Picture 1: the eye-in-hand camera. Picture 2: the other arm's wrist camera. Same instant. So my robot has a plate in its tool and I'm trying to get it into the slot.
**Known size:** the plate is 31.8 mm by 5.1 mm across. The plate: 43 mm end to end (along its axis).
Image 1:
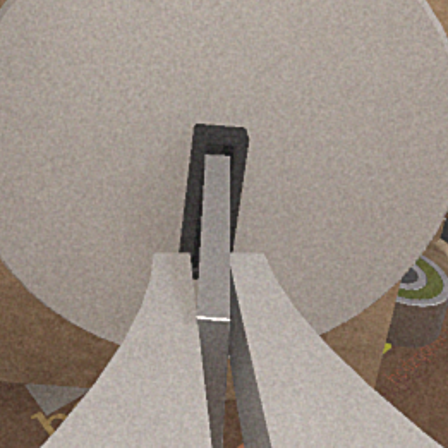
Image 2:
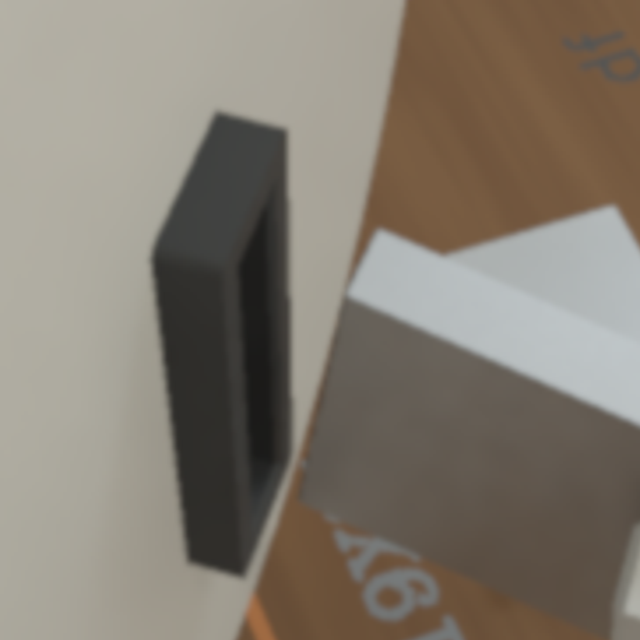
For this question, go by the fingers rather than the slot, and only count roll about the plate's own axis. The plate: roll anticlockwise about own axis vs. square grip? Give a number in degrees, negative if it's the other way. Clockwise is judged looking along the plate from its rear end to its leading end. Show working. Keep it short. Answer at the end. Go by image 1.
Across its leading end, its midline runs from [203, 213] to [226, 214]
Square in the fingers, that would run from [203, 213] to [226, 214]
So it's rolled about 0°
Answer: 0
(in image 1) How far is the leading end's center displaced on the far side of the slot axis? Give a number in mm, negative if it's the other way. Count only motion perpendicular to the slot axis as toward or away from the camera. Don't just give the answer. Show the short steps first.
Image 1: leading end at [215, 213], slot at [212, 210]
Image 2: leading end at [332, 379], slot at [263, 377]
Let g be the gap along the axis, d the offset away from image 1's camera, and s the offset to the right in image 1
s ≈ 0.5 mm
In image 1 it looks 0.9 mm out along the axis: 0.53 g + 0.85 d = 0.9
In image 2 it looks 4.6 mm out along the axis: 0.98 g + 0.19 d + 0.06 s = 4.6
Solving: g = 5.1 mm, d = -2.1 mm
Answer: -2.1
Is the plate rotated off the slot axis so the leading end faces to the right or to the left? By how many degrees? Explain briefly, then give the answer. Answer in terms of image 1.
Leading end at [215, 213]
30 mm back along its center line: [212, 323]
If it were straight, that would be at [229, 306]
The difference has a component of 20.0 px to the left
At about 5.56 px/mm, that's 20.0 / 5.56 = 3.6 mm
Its rear end leans asin(3.6 / 30) = 7° that way, so its leading end points to the right
Answer: Right, 7°
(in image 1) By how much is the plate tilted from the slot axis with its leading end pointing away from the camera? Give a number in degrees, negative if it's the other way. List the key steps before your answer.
Leading end at [215, 213]
30 mm back along its center line: [212, 323]
If it were straight, that would be at [229, 306]
The difference has a component of 16.1 px further from the camera
At about 4.59 px/mm, that's 16.1 / 4.59 = 3.5 mm
Its rear end leans asin(3.5 / 30) = 7° that way, so its leading end points nearer to the camera
Answer: -7
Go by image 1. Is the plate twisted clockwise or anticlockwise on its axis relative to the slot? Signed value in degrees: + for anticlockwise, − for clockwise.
5
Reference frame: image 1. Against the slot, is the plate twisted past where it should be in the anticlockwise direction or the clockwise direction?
anticlockwise
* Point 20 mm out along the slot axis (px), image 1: [220, 264]
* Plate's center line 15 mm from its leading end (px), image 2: [532, 468]
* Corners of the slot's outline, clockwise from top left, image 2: [273, 189], [281, 466], [255, 532], [240, 264]
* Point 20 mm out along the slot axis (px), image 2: [539, 452]
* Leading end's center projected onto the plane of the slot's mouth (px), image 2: [262, 360]
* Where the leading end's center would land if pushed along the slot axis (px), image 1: [213, 201]
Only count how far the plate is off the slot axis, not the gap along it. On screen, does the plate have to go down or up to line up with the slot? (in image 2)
Down
